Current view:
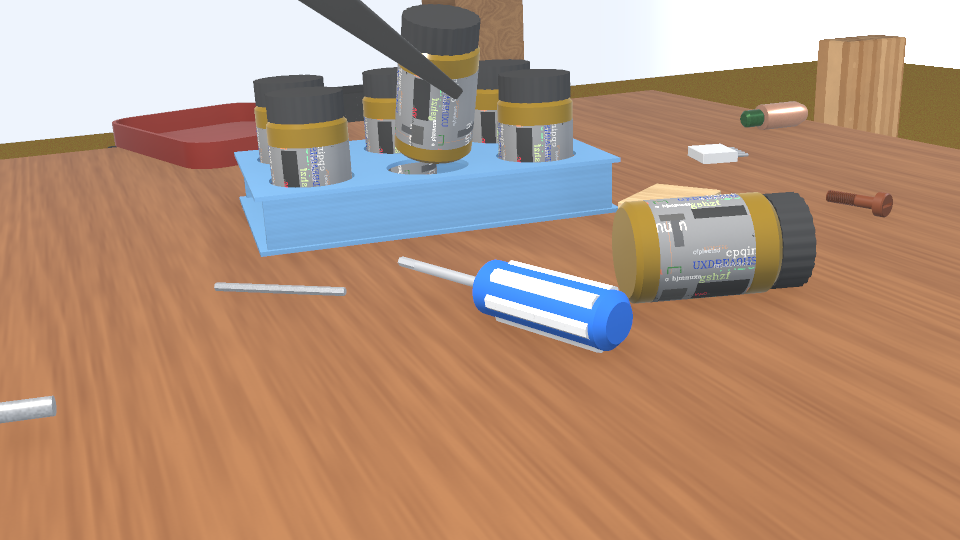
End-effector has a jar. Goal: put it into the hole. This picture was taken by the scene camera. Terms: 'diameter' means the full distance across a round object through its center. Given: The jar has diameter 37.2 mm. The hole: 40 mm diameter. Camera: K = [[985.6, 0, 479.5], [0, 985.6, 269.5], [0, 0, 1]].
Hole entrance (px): [427, 165]
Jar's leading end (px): [432, 148]
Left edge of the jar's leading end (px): [398, 146]
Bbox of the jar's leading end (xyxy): [398, 134, 466, 163]
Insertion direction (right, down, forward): [0.04, 0.95, 0.31]
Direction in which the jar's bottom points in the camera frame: [-0.08, 0.85, 0.53]
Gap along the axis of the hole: 8.4 mm
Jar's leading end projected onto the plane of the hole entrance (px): [433, 165]
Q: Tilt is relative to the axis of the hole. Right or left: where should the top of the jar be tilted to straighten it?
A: left
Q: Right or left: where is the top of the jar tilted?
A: right
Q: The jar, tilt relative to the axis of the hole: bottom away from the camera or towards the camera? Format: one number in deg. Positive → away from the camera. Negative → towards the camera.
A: +14.4
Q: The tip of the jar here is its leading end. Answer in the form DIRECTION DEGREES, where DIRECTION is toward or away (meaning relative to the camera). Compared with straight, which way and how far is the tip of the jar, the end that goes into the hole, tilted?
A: away 14.4
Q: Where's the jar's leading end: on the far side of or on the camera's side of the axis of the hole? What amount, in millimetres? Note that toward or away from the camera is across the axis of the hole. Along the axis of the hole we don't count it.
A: Can't tell exactly from this view: somewhere between 4.0 mm to the camera's side and 7.0 mm to the far side. I'd look again from closer, or from another side.
